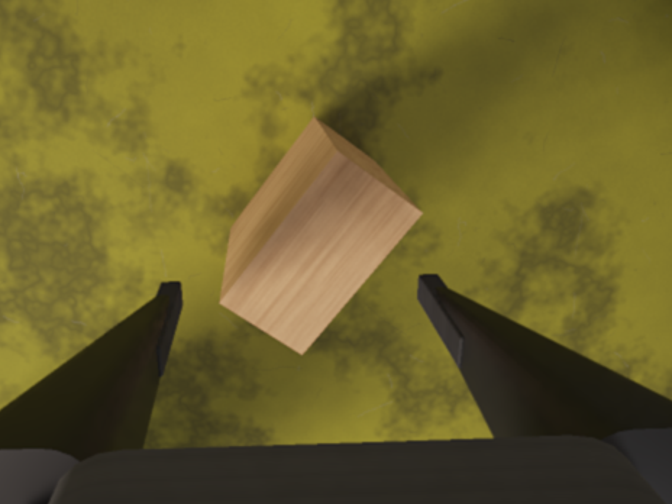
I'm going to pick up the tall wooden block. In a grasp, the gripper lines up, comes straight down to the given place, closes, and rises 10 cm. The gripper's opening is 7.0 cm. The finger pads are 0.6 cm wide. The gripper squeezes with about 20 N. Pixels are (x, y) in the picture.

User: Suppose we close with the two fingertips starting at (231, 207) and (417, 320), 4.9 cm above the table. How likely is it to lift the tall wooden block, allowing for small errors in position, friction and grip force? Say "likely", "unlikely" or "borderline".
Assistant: likely
